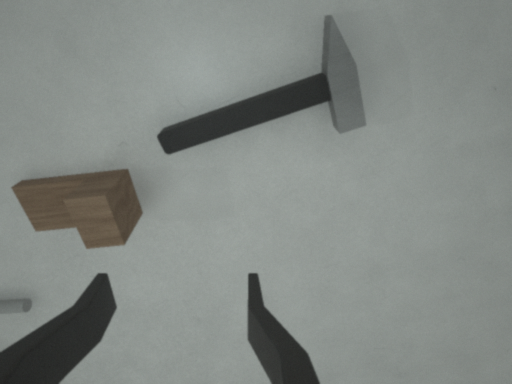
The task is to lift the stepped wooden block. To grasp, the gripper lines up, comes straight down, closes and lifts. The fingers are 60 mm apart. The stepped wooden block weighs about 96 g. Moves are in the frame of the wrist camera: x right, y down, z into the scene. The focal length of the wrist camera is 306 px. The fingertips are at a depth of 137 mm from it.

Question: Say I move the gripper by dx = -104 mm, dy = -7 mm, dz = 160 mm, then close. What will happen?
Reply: It's held firmly, and lifts cleanly.

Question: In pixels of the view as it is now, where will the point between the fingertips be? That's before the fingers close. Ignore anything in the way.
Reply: (114, 230)

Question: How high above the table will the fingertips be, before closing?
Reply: 32 mm
